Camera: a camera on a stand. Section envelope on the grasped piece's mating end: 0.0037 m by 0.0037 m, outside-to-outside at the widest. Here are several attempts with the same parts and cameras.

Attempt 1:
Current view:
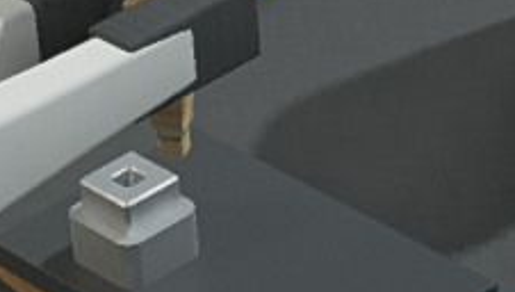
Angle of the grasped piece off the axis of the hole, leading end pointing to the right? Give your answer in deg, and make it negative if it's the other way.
0

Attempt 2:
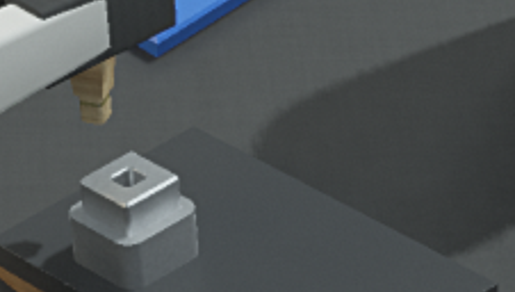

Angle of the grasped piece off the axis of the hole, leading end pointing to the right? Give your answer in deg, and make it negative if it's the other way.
0

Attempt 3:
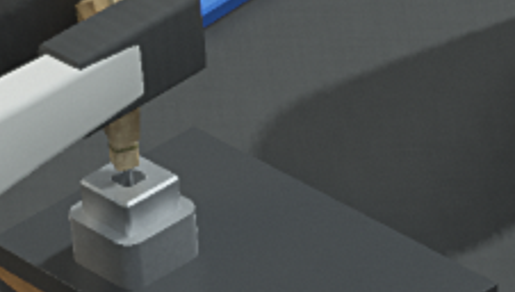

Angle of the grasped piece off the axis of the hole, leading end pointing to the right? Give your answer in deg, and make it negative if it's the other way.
1

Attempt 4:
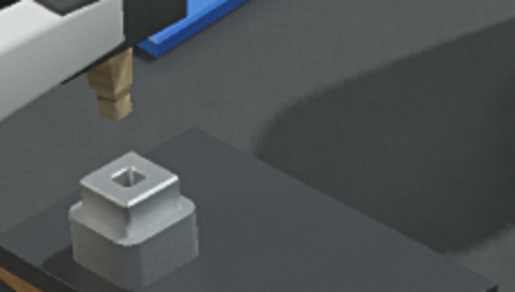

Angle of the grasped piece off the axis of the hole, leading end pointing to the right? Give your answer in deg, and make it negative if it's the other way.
3

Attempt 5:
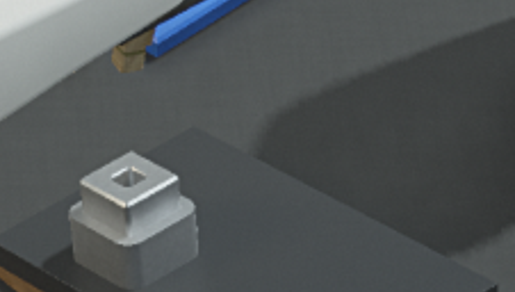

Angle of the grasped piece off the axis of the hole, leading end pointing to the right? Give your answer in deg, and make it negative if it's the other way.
-12

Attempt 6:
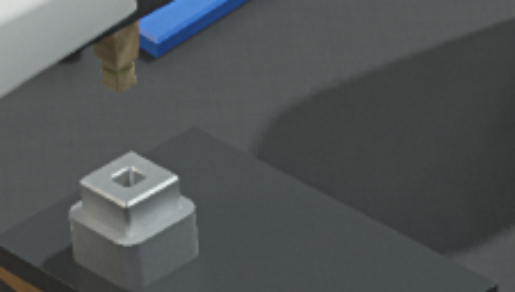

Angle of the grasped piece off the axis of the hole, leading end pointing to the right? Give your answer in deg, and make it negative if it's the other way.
0

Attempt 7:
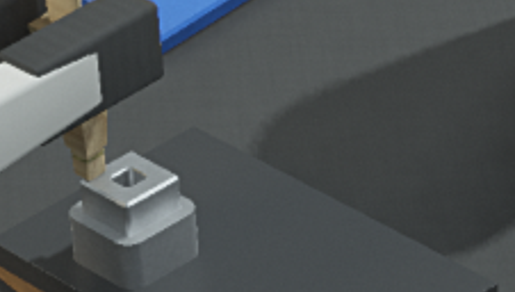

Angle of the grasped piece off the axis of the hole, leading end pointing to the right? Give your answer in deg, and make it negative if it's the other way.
3

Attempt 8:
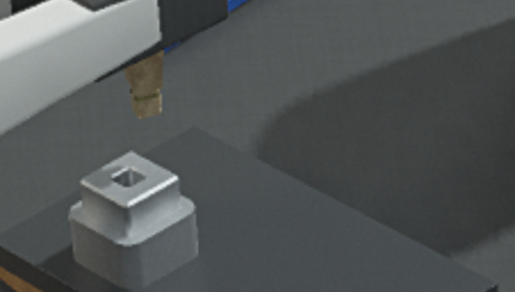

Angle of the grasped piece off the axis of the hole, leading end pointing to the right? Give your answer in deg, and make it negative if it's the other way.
0
